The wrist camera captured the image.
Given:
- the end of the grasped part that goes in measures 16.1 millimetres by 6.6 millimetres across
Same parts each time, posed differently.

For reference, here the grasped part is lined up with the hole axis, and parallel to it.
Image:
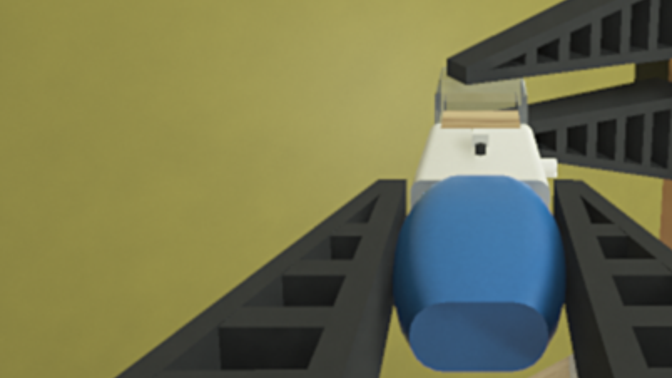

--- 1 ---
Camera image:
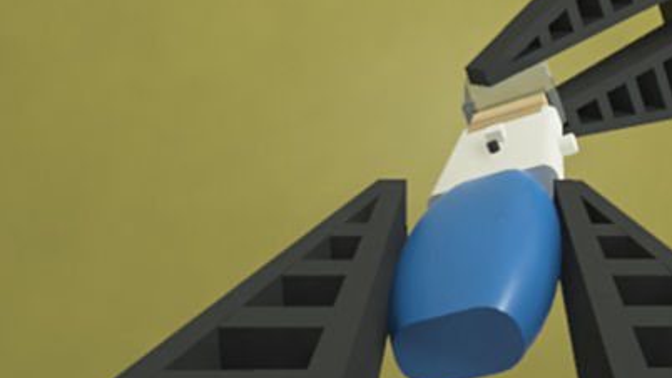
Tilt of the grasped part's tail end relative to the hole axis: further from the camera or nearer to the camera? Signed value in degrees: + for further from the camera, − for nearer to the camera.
2

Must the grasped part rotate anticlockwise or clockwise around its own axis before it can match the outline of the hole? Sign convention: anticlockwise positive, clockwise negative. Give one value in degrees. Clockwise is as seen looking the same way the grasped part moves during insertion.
-1

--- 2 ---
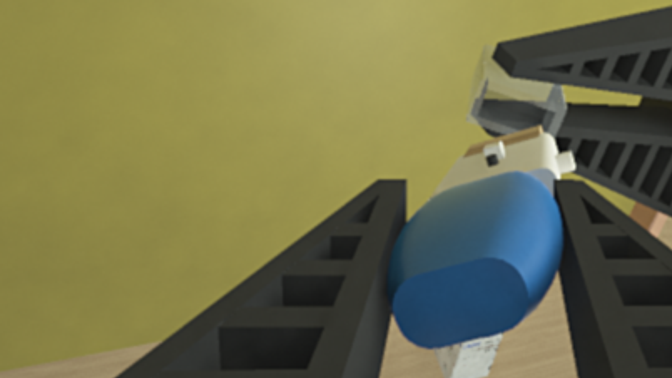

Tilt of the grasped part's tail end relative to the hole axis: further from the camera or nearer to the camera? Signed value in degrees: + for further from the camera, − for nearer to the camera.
-15

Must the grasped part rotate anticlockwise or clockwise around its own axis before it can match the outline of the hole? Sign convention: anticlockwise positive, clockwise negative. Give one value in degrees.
-38
